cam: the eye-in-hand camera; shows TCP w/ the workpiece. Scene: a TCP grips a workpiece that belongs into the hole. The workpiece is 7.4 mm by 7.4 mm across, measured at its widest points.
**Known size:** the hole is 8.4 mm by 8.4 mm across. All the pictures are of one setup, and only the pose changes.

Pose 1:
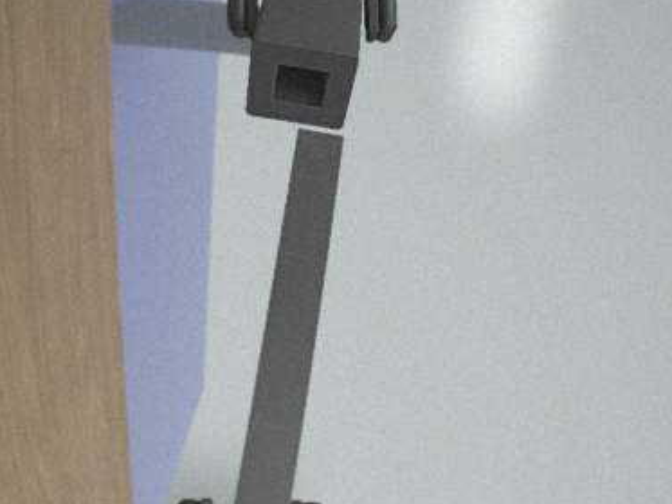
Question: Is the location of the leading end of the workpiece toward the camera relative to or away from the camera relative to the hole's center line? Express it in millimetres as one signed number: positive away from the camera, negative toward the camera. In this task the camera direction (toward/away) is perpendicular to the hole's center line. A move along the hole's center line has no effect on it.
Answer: +1.2
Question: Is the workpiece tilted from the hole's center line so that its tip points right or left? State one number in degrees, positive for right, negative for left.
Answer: +0.9
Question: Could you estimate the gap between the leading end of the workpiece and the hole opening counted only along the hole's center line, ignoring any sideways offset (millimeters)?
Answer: 11.8 mm

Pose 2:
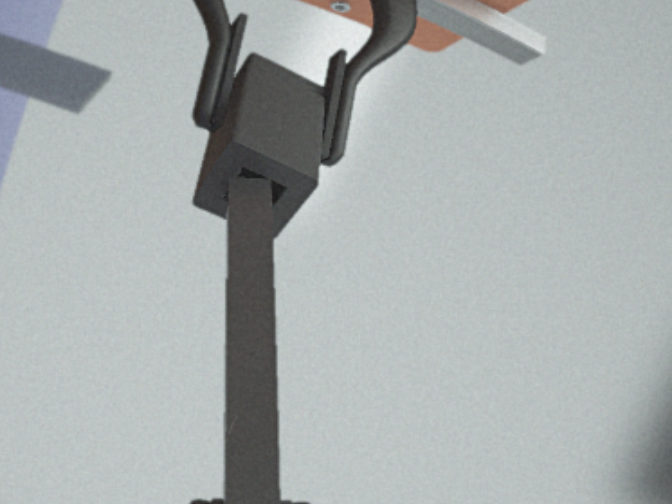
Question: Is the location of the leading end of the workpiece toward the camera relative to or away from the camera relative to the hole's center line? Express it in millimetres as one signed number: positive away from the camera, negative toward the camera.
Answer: -0.9
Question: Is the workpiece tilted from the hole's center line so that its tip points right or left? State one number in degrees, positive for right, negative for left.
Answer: -7.3
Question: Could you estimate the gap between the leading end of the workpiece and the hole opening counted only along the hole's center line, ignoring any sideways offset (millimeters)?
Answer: 0.8 mm

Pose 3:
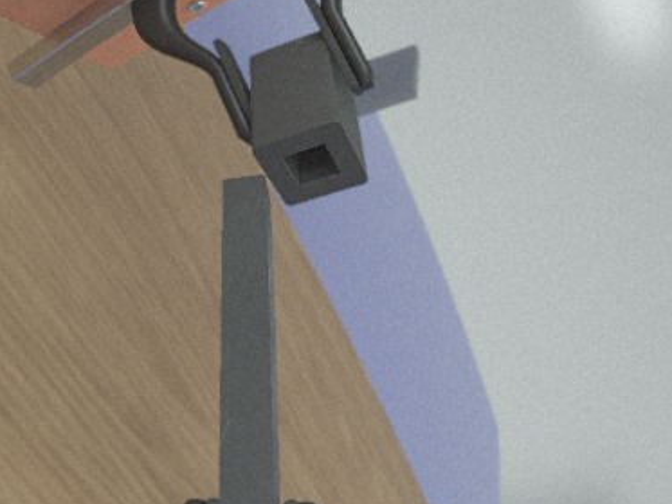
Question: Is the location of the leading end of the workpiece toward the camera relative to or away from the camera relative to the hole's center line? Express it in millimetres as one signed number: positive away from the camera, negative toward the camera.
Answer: -4.8
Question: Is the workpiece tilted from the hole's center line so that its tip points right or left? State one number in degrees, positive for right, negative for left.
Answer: 0.0
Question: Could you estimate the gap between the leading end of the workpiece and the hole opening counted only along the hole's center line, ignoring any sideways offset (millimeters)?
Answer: 10.5 mm

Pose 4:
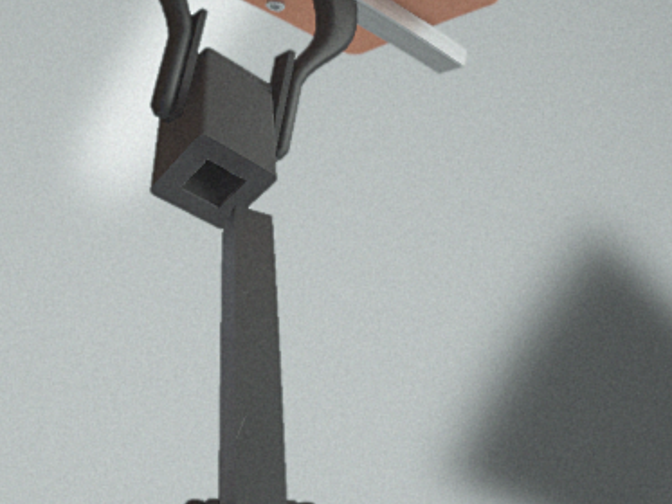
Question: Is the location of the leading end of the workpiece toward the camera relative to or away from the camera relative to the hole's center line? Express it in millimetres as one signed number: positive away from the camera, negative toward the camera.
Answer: +5.0
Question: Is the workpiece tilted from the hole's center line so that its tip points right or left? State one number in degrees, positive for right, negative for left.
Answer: -0.1
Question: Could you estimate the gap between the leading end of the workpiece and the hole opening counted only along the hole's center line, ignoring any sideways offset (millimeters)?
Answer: 5.2 mm

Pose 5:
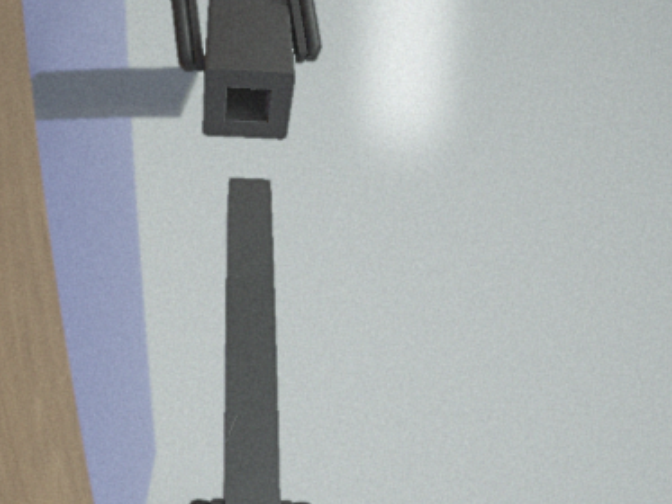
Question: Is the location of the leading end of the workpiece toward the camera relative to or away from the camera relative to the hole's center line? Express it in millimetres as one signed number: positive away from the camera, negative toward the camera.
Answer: 0.0
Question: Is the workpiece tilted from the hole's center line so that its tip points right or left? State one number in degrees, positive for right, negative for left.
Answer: 0.0
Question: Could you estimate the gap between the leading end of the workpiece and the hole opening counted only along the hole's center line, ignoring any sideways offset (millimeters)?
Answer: 24.9 mm

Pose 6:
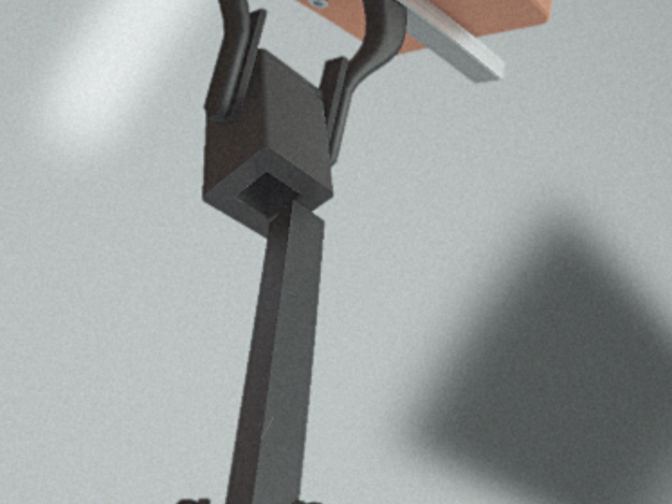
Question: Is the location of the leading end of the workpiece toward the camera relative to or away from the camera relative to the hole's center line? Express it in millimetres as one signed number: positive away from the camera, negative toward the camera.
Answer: +5.0
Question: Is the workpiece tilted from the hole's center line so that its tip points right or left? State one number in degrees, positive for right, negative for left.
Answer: +6.9
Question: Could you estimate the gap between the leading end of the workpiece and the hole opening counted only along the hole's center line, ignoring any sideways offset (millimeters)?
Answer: 1.7 mm
